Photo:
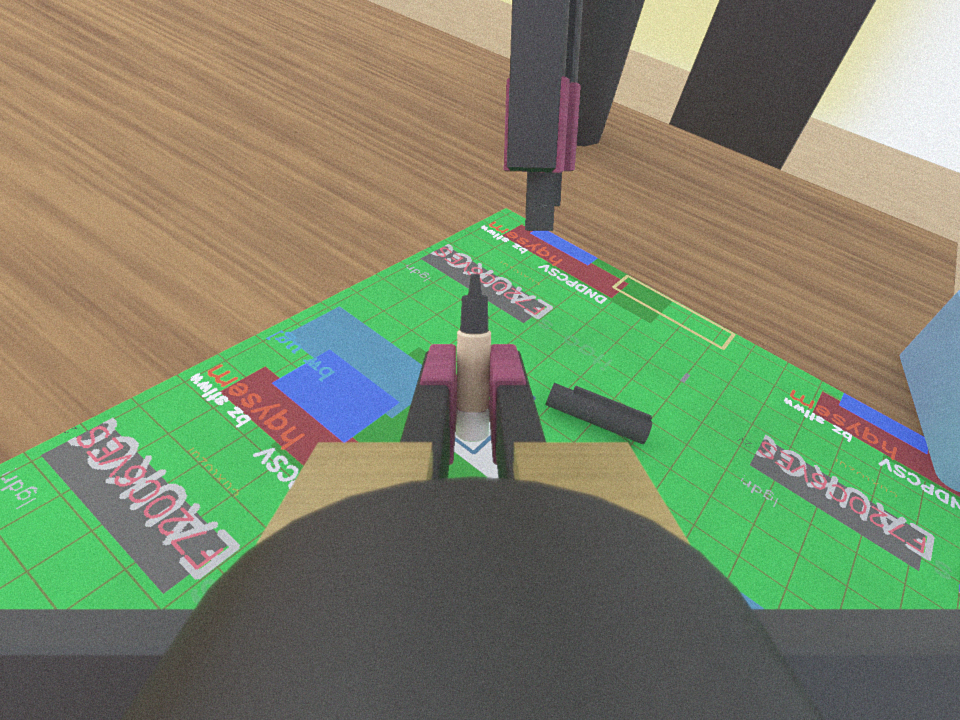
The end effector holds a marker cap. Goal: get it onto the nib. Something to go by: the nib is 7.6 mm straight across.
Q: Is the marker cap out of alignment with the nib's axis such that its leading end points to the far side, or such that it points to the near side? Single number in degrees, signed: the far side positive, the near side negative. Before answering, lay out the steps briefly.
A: If it were straight, the marker cap would be seen about 83° from end-on
It's seen about 89° from end-on
Its tail end leans 89 - 83 = 6° to the far side, so its leading end points to the near side
=> -6

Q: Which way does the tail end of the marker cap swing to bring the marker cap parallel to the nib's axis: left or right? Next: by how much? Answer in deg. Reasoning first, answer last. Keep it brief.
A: Leading end at (539, 230)
20 mm back along its center line: (541, 177)
If it were straight, that would be at (541, 177)
The difference has a component of 0.4 px left
At about 2.61 px/mm, that's 0.4 / 2.61 = 0.2 mm
Its tail end leans asin(0.2 / 20) = 1° that way, so its leading end points right
=> 1° right

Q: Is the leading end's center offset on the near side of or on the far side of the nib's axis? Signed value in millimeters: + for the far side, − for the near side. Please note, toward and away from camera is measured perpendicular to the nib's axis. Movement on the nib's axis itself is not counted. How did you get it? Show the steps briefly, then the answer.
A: Leading end at (539, 230), nib at (475, 274)
Gap along the axis ≈ 0.7 mm
Pushed straight on, it lands at (539, 232)
Its miss has a component of 41.6 px to the far side
Scale that way ≈ 0.48 px/mm
Offset = 41.6 / 0.48 = 86.7 mm
=> +86.7

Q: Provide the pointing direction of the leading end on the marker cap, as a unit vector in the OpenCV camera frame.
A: [-0.02, 0.97, 0.24]

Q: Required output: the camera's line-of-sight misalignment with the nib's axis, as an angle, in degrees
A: 79
